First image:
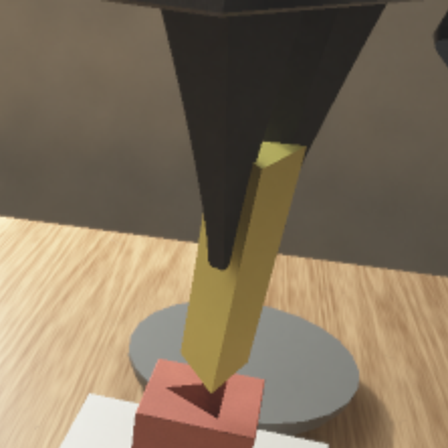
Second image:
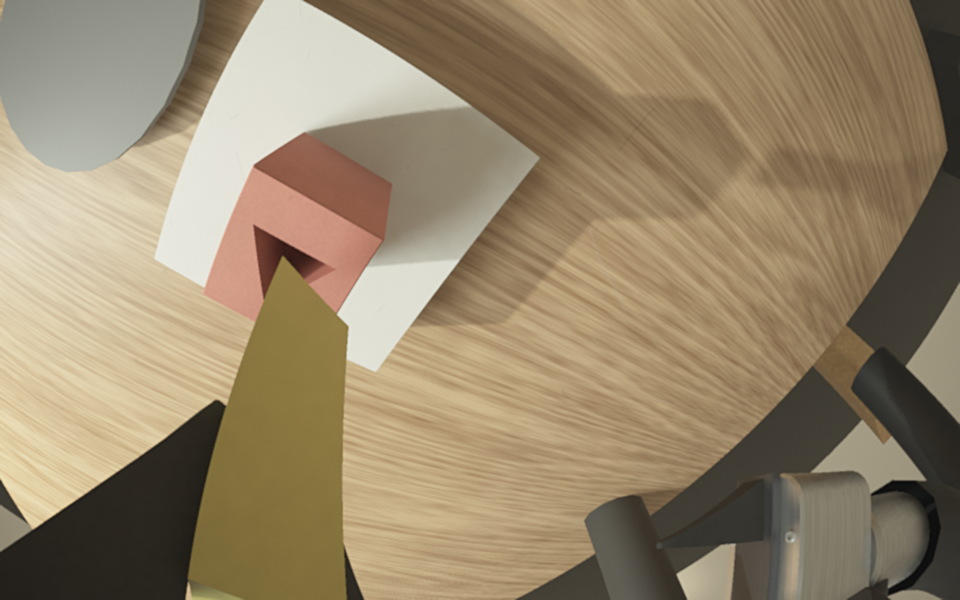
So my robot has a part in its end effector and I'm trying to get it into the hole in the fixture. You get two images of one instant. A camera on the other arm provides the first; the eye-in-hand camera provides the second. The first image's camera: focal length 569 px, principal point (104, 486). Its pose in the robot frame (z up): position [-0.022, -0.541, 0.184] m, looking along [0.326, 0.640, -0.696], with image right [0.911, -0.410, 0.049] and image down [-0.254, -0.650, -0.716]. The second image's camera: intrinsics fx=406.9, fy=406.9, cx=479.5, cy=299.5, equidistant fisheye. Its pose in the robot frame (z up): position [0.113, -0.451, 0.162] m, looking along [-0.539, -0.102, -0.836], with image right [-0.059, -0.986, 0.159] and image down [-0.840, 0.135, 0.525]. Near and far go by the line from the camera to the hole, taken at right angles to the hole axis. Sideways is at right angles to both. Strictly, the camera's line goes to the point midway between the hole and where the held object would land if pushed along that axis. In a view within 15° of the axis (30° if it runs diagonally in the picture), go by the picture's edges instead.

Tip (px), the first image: (213, 369)
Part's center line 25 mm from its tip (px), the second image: (273, 397)
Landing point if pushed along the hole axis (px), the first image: (205, 407)
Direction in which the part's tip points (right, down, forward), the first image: [-0.04, 0.67, 0.74]
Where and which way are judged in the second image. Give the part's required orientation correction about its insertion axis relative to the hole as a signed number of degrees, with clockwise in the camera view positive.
-23°
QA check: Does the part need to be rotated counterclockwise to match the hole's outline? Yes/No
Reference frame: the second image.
Yes
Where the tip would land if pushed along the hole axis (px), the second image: (309, 275)
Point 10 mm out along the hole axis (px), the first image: (208, 368)
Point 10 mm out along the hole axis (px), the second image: (271, 290)
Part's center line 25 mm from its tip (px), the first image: (230, 291)
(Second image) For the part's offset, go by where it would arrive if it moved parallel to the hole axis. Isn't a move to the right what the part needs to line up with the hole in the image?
No
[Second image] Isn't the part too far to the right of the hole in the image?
Yes
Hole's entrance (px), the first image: (203, 395)
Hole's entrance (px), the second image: (283, 268)
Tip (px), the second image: (295, 308)
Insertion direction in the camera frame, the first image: [-0.05, 0.72, 0.70]
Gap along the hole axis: 1.39 cm
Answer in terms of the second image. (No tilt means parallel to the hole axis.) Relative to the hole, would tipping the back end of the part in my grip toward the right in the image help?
No
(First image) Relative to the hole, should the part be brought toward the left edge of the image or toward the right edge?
It should be brought toward the left edge.
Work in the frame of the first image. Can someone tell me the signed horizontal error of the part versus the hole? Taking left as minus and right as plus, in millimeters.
+1.3 mm
